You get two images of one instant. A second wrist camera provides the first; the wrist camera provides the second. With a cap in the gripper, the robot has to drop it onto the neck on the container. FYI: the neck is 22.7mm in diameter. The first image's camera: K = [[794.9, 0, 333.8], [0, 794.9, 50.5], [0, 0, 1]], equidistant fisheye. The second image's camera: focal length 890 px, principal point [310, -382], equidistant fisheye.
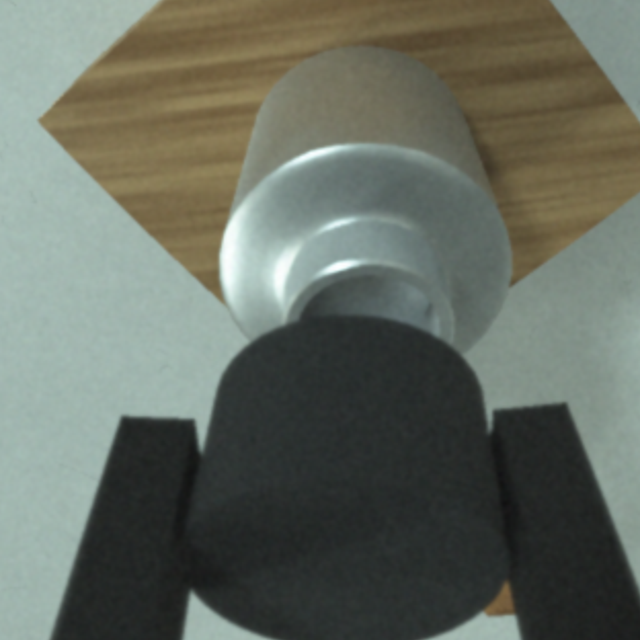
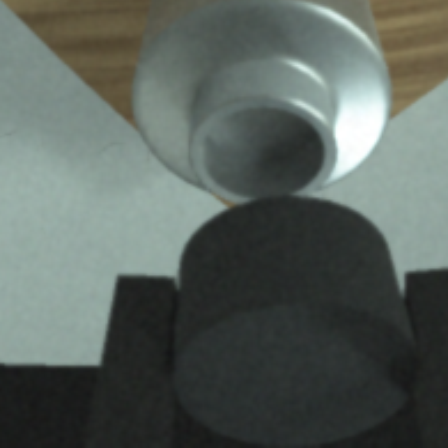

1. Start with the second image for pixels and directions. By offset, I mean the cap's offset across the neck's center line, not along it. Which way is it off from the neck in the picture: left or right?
Right
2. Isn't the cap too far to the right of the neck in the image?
Yes
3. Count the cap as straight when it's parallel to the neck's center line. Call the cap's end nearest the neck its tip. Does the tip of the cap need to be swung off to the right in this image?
Yes.
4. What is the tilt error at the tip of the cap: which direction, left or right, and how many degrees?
Left, 2°
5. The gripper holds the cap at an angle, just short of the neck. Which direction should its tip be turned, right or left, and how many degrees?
Right, 2 degrees
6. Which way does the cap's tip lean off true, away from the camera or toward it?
Away
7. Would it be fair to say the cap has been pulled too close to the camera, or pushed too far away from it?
pushed
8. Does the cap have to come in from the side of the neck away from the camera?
Yes
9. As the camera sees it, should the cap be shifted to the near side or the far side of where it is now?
the near side
